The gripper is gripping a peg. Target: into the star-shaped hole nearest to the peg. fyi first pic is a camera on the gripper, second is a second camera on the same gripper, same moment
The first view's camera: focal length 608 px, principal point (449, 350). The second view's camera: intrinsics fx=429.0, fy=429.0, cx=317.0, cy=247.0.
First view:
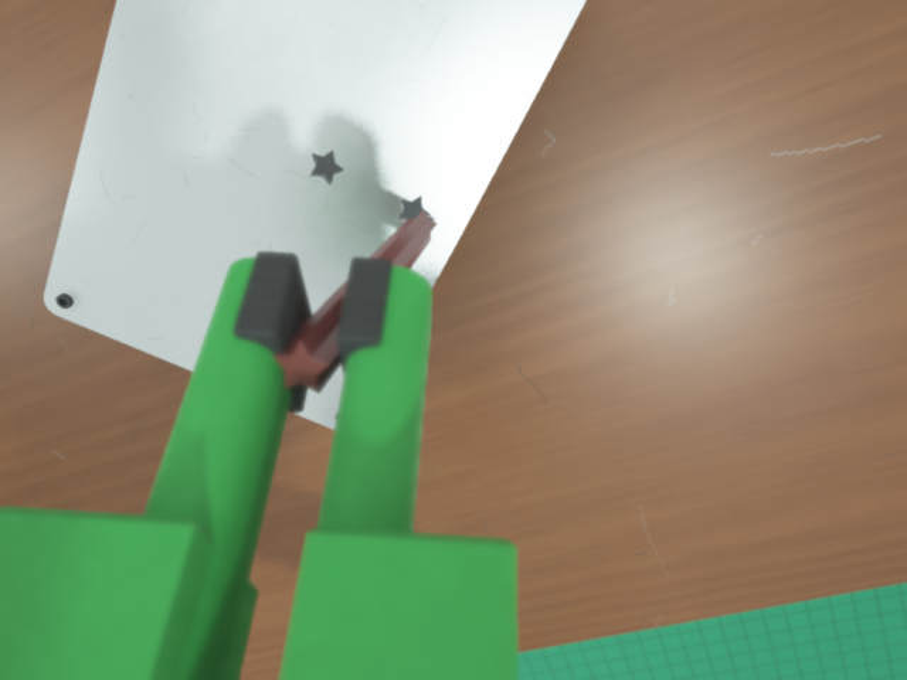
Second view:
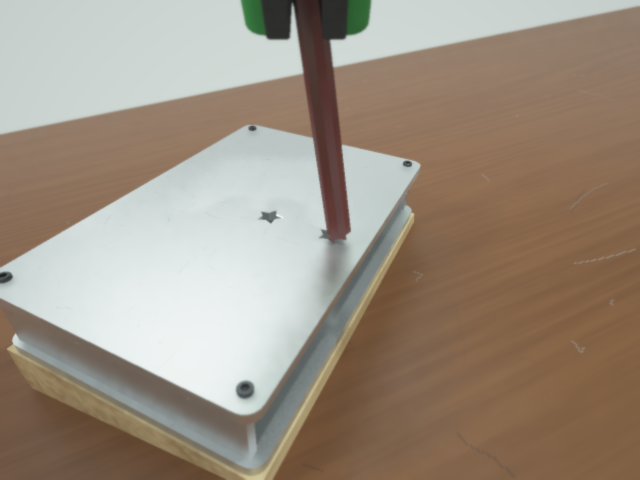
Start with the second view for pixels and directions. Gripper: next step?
Tilt the peg's back end 10° to the right, pivoting on its tip. Turn it 23° clockwise, as seen from its back end. Move the peg 2.8 mm to the left and 2.8 mm away from the viewer. Then slide it straight in.
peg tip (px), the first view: (423, 225)
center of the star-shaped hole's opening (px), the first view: (413, 212)
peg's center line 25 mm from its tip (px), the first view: (400, 252)
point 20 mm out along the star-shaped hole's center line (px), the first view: (409, 232)
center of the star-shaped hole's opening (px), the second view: (330, 234)
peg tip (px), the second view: (339, 235)
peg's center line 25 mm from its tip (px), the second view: (330, 166)
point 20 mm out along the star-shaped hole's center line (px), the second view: (334, 181)
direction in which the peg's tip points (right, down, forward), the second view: [0.13, 0.80, 0.59]
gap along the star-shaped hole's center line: 1.8 mm
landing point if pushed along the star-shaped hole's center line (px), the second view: (338, 240)
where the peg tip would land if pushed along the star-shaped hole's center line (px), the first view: (423, 224)
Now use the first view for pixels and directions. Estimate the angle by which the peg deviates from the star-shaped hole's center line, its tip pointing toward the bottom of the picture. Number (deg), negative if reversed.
1
